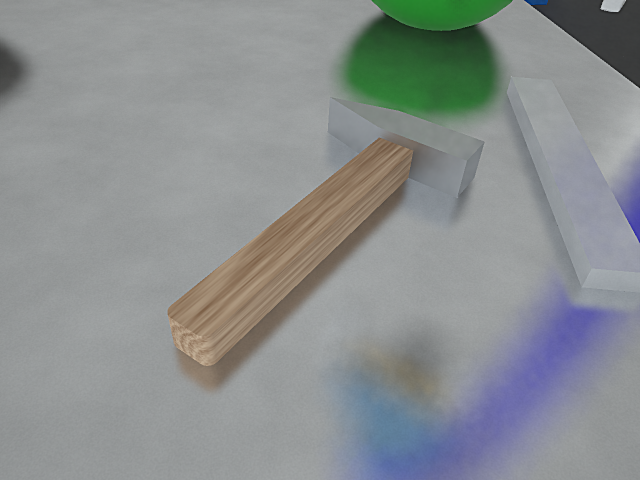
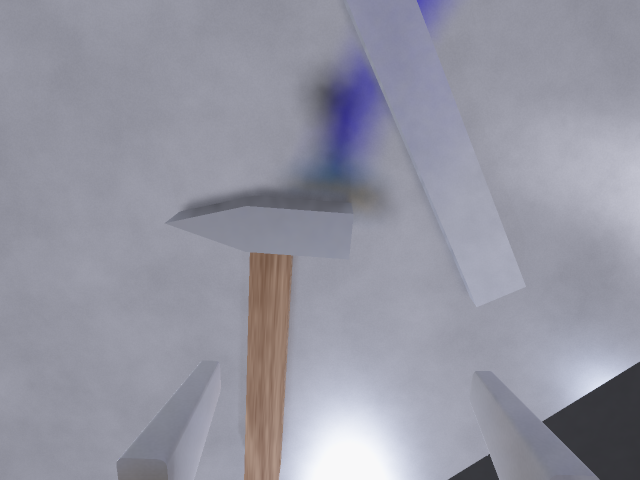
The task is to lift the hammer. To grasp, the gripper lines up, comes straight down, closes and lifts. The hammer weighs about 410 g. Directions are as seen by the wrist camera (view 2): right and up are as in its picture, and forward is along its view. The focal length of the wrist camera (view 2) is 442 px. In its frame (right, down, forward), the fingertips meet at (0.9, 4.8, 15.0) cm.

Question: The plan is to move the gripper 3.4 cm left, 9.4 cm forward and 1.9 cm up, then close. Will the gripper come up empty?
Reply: Yes
